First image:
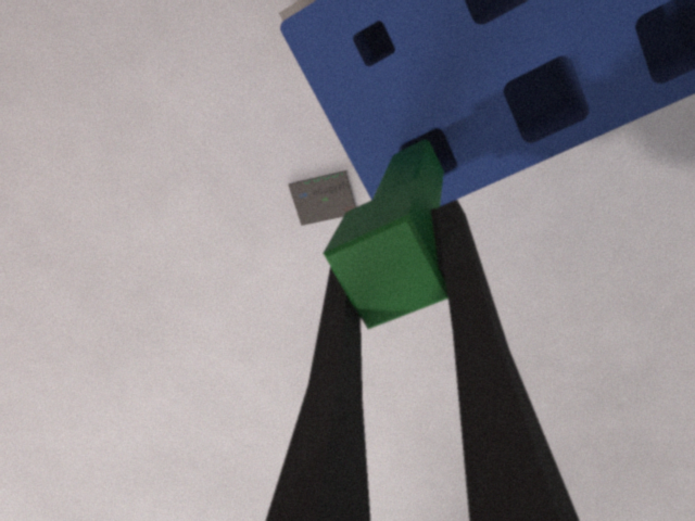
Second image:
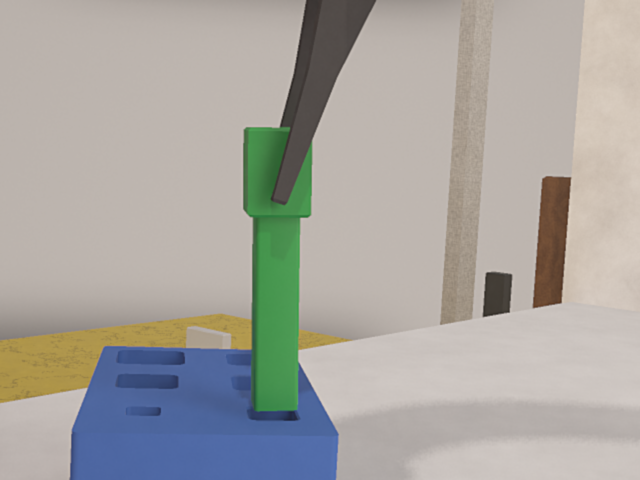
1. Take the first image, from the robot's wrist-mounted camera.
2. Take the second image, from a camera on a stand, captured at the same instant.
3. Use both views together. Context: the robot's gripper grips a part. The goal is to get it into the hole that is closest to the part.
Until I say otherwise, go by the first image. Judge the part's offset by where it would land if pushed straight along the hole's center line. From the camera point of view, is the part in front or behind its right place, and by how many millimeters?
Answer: Behind, 2.1 mm

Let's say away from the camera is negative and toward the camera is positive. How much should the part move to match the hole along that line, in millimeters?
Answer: +2.1 mm

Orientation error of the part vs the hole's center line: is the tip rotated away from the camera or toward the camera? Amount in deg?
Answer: away, 1.3°

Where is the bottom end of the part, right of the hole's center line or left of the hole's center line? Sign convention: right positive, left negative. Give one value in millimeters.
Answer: -4.1

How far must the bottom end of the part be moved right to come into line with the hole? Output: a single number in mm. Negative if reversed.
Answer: +4.1
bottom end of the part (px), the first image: (417, 165)
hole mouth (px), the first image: (428, 157)
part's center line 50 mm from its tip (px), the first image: (406, 206)
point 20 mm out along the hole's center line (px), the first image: (428, 171)
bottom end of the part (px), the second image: (273, 404)
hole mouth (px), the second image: (272, 413)
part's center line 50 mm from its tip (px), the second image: (275, 267)
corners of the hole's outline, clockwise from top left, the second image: (246, 406), (293, 407), (299, 420), (249, 419)
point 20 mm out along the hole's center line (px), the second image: (275, 359)
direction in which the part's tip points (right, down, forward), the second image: [-0.02, 0.99, 0.13]
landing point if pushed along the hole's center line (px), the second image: (273, 416)
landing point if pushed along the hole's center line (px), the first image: (418, 162)
